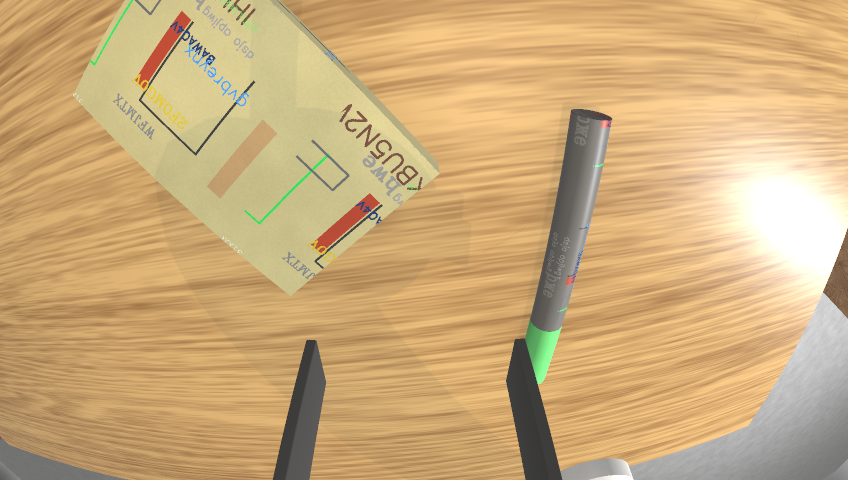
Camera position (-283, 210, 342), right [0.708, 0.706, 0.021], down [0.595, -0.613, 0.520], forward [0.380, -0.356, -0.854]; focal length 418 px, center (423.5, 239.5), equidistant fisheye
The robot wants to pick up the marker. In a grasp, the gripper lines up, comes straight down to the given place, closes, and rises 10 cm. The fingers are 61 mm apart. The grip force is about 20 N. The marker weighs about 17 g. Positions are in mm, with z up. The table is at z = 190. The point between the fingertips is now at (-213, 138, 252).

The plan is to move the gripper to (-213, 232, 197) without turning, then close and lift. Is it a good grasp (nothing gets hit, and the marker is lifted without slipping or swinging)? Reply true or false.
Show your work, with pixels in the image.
Open fingertips: (512, 110) and (657, 122)
Their height above the table: 7 mm
Way in: clear.
The fingers overlap it by 9 mm from their tips.
Width at the pads: 15 mm
Once gripped, the pads press on it head-on.
Weight: about 17 g
Center of mass: (559, 270), 67 mm horizontally from the middle of where it's gripped
The pads can hold that.
Answer: true

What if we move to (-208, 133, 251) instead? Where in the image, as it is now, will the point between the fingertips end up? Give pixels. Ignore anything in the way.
(414, 374)

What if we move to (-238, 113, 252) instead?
(306, 362)

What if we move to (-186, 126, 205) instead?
(439, 327)

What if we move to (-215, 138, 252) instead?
(410, 358)

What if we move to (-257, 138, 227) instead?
(317, 239)

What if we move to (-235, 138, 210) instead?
(372, 251)
